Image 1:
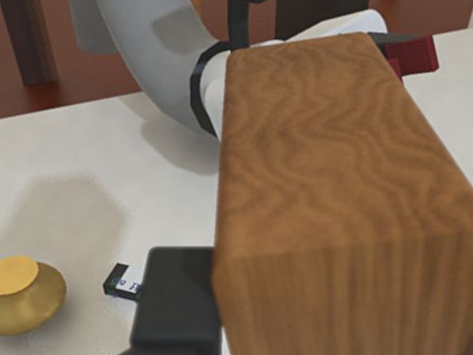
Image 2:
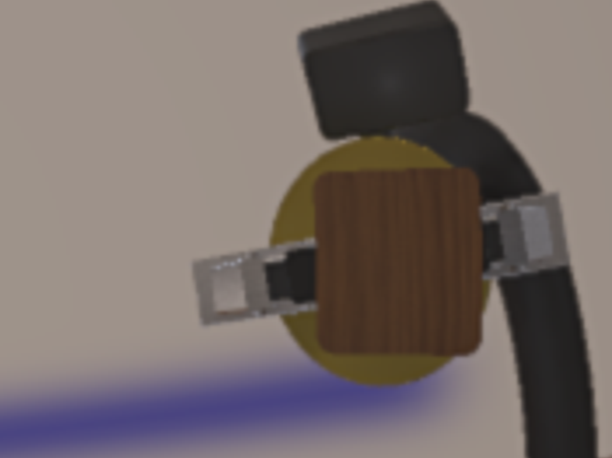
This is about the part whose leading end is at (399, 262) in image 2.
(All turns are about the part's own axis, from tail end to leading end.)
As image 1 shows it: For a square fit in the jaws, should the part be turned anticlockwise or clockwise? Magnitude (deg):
Clockwise, 9°
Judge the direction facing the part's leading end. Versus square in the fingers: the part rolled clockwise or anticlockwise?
Clockwise
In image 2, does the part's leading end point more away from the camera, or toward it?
Toward
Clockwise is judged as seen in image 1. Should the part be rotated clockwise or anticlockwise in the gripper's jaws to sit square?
Clockwise
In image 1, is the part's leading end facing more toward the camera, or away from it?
Away
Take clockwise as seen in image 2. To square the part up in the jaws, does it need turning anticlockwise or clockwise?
Anticlockwise
